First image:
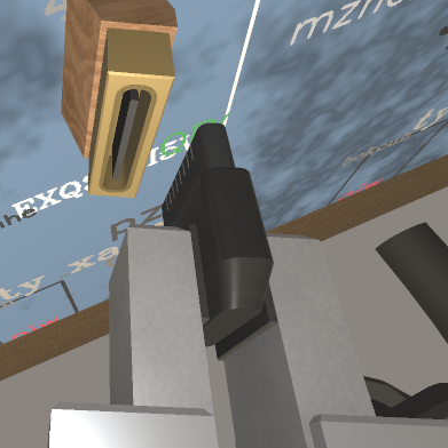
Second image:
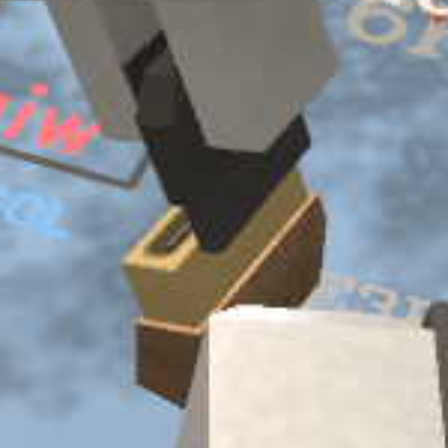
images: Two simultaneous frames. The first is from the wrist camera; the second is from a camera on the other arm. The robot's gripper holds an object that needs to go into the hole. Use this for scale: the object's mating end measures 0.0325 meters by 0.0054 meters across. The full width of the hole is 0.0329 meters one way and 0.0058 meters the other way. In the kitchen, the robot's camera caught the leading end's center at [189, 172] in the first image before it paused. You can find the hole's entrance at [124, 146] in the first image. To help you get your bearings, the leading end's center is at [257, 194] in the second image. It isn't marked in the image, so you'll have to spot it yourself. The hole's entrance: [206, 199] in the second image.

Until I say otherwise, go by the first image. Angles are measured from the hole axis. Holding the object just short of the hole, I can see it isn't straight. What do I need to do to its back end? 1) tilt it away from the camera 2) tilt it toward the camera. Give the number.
2

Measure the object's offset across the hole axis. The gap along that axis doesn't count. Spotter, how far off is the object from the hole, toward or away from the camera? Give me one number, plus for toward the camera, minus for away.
-5.9 mm

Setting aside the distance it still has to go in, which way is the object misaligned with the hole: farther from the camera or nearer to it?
Farther

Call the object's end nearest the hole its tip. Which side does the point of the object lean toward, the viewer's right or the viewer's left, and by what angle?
The viewer's left, 2°

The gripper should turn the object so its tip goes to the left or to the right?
So the tip goes to the right.
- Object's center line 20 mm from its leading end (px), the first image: [203, 255]
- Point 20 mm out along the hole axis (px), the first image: [126, 225]
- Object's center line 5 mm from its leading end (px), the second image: [249, 172]
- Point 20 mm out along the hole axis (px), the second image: [170, 109]
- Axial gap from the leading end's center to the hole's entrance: 4.2 mm
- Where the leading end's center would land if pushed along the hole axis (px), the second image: [264, 213]
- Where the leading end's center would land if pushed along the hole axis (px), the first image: [187, 157]

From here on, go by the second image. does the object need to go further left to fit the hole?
yes

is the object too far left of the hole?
no

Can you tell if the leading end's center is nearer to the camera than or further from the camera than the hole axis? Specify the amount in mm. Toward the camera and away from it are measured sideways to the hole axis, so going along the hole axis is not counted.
11.8 mm nearer

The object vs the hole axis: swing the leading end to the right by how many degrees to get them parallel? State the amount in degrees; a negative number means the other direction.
0
